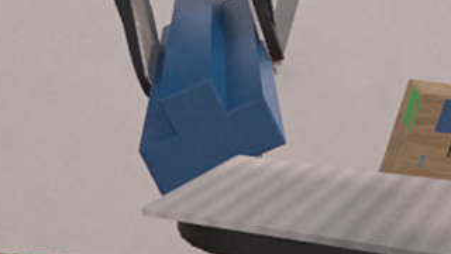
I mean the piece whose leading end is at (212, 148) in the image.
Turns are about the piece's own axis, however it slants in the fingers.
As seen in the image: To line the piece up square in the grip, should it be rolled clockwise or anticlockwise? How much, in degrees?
clockwise, 6°
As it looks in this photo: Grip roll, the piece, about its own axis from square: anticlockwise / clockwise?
anticlockwise
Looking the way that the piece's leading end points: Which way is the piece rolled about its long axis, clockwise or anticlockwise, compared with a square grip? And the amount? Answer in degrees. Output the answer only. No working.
clockwise, 6°
